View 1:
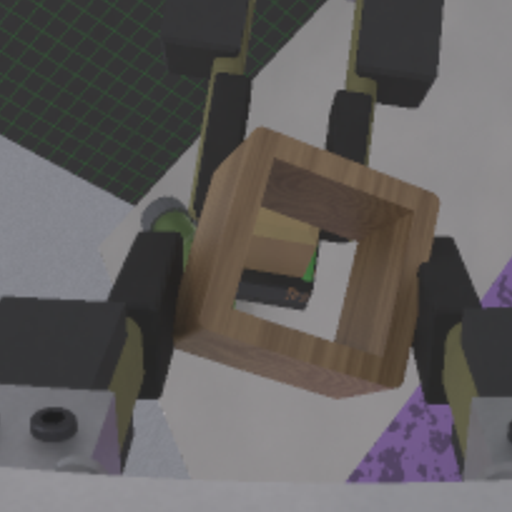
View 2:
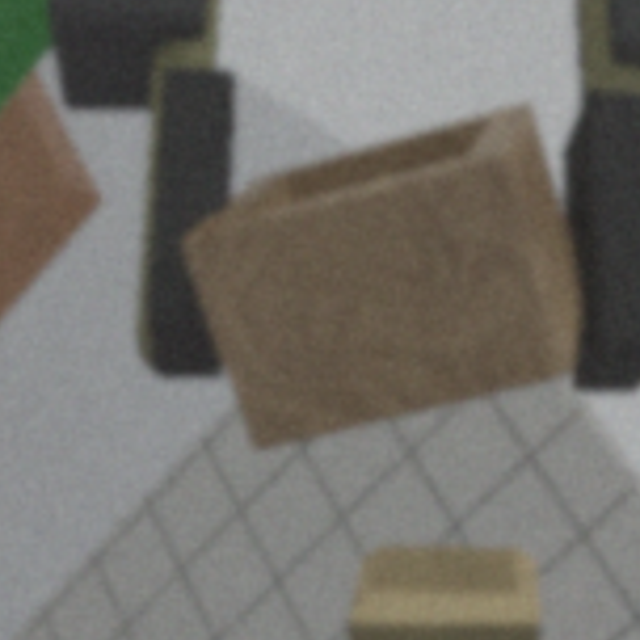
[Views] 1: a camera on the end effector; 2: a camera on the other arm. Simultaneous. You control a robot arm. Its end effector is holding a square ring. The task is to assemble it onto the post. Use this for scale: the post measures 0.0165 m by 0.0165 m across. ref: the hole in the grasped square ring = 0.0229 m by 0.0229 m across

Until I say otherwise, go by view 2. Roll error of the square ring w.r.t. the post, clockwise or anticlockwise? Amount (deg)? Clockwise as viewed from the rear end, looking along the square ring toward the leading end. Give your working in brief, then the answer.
Across its leading end, its midline runs from [285, 400] to [579, 327]
Matched to the post, that would run from [282, 405] to [579, 322]
So it's rolled about 6° clockwise
So: 6° clockwise
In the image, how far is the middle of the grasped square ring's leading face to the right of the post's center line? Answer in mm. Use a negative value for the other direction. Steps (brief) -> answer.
Leading end at [429, 364], post at [446, 568]
Gap along the axis ≈ 14.5 mm
Pushed straight on, it lands at [430, 504]
Its miss has a component of 16.6 px to the left
Scale that way ≈ 10.48 px/mm
Offset = 16.6 / 10.48 = 1.6 mm
So: -1.6
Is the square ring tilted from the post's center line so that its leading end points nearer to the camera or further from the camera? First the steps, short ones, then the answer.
If it were straight, the square ring would be seen about 78° from end-on
It's seen about 75° from end-on
Its rear end leans 78 - 75 = 3° nearer to the camera, so its leading end points further from the camera
So: Further
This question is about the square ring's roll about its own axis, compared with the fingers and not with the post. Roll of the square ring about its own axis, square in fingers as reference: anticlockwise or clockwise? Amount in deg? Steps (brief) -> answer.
Across its leading end, its midline runs from [285, 400] to [579, 327]
Square in the fingers, that would run from [281, 411] to [576, 317]
So it's rolled about 14° clockwise
So: 14° clockwise
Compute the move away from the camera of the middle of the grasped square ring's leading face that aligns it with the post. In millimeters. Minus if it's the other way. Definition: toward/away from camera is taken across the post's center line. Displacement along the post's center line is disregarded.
-19.3
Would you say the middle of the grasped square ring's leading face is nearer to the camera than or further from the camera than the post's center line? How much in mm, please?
19.3 mm further
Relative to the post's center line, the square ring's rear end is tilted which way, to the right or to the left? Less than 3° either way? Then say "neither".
Left
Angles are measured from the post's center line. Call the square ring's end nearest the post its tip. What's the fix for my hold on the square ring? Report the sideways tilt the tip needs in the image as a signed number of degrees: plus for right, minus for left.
-16°
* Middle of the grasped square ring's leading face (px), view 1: [278, 284]
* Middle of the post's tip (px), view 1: [279, 191]
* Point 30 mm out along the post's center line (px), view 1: [289, 139]
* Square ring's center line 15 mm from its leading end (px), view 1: [313, 265]
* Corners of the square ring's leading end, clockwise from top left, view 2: [315, 354], [585, 286], [572, 376], [250, 455]
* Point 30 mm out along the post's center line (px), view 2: [446, 234]
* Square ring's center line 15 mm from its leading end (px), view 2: [385, 221]
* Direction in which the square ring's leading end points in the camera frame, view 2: [0.28, 0.90, 0.32]
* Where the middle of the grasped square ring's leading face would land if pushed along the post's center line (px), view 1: [274, 297]
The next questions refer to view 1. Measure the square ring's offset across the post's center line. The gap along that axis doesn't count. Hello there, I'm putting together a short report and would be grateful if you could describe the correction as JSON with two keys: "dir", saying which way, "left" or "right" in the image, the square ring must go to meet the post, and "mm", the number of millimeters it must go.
{"dir": "right", "mm": 0.6}
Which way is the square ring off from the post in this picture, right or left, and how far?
Left, 0.6 mm
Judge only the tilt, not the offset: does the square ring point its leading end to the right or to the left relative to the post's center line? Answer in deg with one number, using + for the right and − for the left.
-17
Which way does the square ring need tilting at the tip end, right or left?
Right
